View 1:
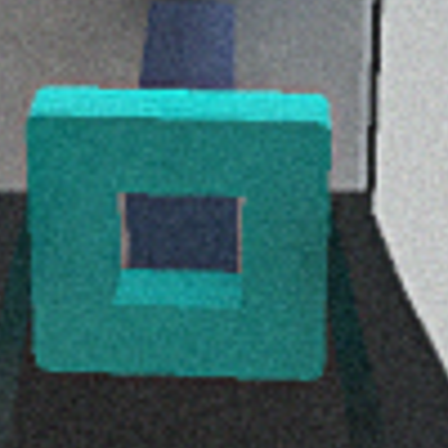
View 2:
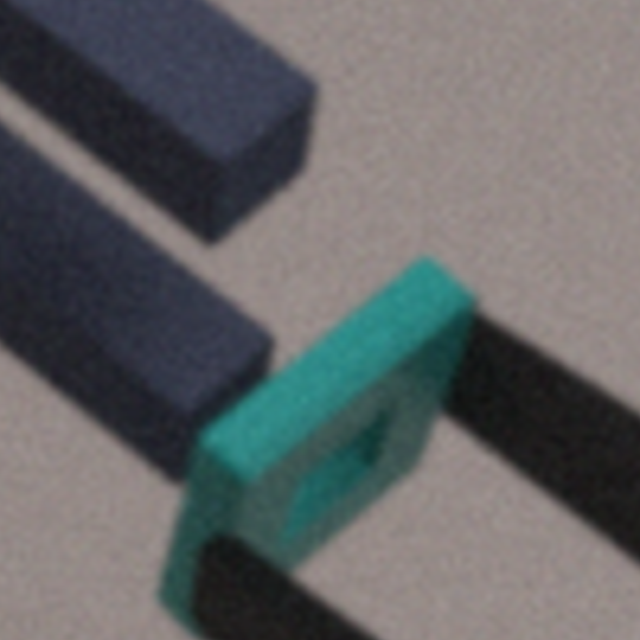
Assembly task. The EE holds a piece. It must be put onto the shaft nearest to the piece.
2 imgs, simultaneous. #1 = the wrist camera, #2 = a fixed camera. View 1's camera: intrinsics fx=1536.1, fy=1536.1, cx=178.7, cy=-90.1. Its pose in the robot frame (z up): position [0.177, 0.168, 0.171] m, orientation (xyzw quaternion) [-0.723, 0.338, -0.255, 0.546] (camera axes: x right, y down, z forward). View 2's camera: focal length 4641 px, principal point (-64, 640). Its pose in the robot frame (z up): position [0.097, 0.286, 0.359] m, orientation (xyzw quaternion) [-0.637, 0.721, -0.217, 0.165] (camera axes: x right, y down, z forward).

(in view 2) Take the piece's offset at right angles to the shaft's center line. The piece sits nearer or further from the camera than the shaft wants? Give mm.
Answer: Nearer, 2.6 mm.

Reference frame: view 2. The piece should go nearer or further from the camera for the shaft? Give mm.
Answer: Further, 2.6 mm.

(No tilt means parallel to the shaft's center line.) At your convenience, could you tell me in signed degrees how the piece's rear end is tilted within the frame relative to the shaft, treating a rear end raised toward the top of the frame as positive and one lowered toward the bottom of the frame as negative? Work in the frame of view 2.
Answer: -4°

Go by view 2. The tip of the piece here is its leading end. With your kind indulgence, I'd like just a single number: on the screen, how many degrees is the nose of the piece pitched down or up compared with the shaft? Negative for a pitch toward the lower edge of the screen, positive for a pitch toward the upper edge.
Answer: +4°

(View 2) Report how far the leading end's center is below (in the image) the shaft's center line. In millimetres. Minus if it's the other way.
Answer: -1.6

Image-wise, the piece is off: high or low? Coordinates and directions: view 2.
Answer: High

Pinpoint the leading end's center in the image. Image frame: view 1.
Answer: (181, 217)

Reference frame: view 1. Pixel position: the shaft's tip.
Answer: (181, 224)

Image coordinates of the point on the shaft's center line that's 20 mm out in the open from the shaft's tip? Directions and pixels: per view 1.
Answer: (173, 371)

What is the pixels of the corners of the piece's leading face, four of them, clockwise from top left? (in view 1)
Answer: (34, 84), (330, 92), (321, 343), (44, 333)

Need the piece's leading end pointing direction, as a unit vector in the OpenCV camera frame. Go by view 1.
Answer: [0.06, -0.34, 0.94]

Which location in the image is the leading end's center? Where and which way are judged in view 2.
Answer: (287, 429)

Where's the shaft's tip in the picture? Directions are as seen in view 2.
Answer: (226, 413)

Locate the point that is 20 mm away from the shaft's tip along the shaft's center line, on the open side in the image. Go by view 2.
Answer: (463, 602)

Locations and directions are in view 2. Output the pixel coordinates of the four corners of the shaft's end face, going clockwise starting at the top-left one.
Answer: (186, 414), (276, 336), (263, 412), (175, 488)

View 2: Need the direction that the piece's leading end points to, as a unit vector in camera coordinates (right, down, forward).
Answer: [-0.69, -0.66, 0.29]

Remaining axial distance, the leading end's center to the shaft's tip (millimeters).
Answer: 4.7 mm

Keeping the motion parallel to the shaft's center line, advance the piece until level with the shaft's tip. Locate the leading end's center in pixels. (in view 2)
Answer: (231, 384)

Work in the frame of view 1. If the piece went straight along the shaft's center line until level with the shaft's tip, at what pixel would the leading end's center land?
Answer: (183, 188)
